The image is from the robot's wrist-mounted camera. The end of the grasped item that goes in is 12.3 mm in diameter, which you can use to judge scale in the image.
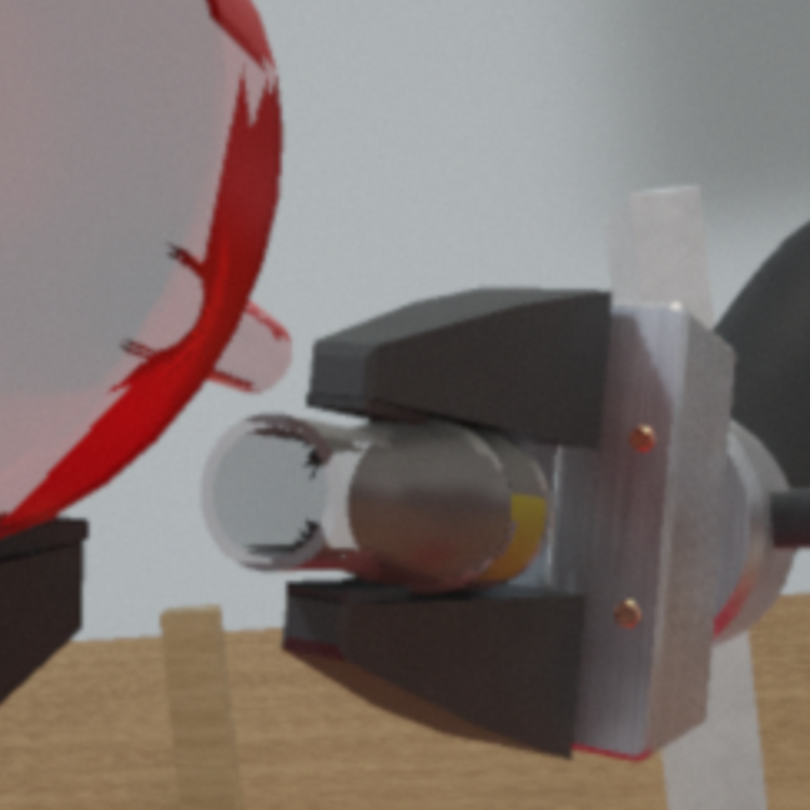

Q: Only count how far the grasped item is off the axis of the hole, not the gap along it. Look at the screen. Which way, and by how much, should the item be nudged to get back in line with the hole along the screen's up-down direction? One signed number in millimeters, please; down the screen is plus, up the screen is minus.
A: +16 mm

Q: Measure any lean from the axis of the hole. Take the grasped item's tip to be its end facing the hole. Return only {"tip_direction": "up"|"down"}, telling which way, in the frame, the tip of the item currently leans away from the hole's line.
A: {"tip_direction": "down"}

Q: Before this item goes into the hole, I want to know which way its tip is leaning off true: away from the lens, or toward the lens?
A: Away from the lens

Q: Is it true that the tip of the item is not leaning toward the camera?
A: Yes
